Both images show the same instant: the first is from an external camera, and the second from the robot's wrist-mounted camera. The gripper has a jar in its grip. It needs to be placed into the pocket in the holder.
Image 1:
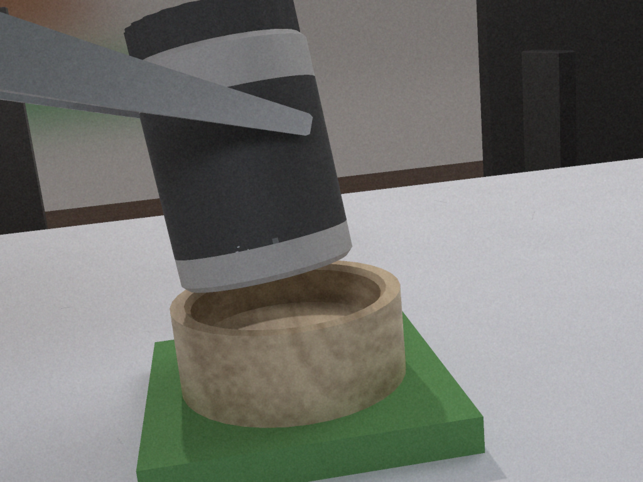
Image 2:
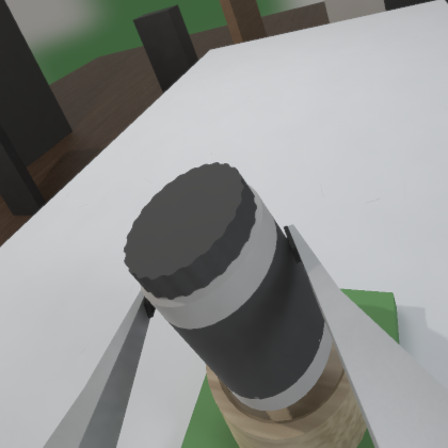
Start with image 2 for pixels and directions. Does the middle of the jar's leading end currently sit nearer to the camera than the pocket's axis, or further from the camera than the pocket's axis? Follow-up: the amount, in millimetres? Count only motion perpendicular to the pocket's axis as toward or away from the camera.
nearer, 5.6 mm
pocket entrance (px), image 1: (285, 292)
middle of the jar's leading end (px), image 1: (268, 270)
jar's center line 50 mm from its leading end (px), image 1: (236, 131)
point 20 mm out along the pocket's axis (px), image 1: (279, 239)
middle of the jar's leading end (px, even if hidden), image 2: (276, 334)
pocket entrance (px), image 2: (279, 336)
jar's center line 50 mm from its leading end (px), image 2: (228, 271)
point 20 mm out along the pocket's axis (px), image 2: (268, 309)
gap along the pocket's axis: 9.9 mm
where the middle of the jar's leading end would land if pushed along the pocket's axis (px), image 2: (281, 347)
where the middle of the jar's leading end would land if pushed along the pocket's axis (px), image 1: (271, 296)
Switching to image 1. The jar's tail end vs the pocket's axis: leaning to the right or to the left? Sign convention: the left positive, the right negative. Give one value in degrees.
7
